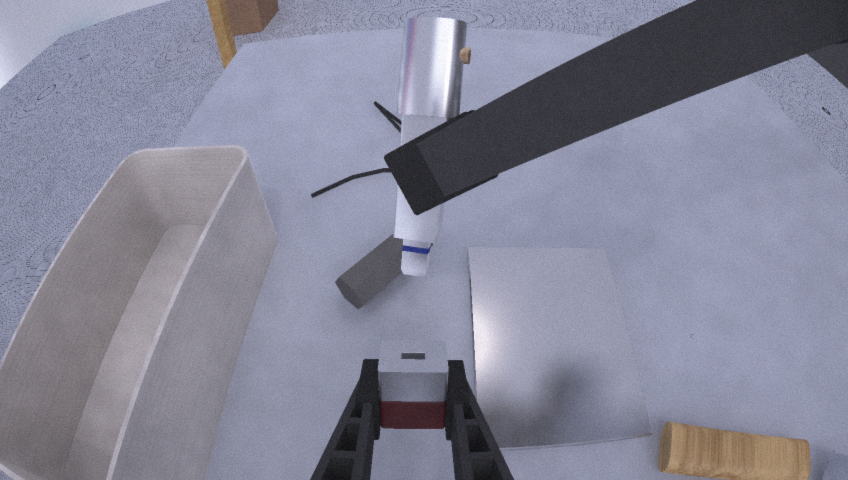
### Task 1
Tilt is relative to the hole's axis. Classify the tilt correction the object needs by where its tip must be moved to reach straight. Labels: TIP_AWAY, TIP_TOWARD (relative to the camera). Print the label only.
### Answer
TIP_AWAY

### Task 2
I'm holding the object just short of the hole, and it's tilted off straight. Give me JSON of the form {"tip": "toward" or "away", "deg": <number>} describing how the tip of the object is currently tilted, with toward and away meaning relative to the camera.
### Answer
{"tip": "toward", "deg": 5}

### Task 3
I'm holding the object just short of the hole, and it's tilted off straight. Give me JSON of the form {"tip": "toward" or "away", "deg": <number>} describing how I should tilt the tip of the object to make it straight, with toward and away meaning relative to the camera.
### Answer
{"tip": "away", "deg": 5}

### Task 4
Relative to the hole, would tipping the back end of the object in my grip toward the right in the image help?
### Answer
No

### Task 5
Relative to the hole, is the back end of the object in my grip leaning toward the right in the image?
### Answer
Yes

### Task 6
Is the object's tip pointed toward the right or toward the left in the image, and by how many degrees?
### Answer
Toward the left, 4°

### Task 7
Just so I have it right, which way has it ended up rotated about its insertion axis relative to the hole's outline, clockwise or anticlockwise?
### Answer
Clockwise
